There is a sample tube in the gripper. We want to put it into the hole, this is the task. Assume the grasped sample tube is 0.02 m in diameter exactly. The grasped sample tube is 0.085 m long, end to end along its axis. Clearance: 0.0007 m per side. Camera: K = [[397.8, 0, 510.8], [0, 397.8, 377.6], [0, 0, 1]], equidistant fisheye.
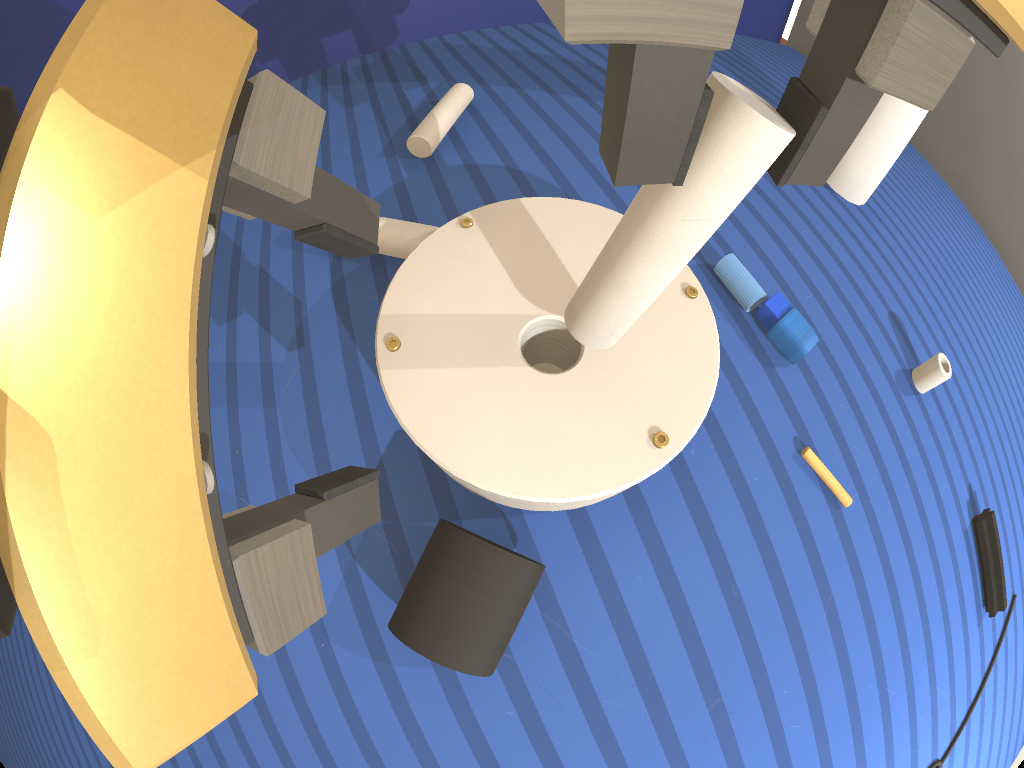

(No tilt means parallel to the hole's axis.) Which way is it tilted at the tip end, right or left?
left
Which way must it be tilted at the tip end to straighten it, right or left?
right
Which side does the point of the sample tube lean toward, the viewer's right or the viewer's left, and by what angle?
The viewer's left, 14°
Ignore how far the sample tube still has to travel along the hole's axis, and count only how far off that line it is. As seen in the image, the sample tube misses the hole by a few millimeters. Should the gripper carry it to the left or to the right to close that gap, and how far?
To the left, 12 mm
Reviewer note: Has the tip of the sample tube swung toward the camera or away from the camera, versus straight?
The tip has swung 6° toward the camera.
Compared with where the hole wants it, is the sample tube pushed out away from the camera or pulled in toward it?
Pushed out
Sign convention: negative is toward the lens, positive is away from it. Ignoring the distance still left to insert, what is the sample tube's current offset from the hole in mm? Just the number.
5
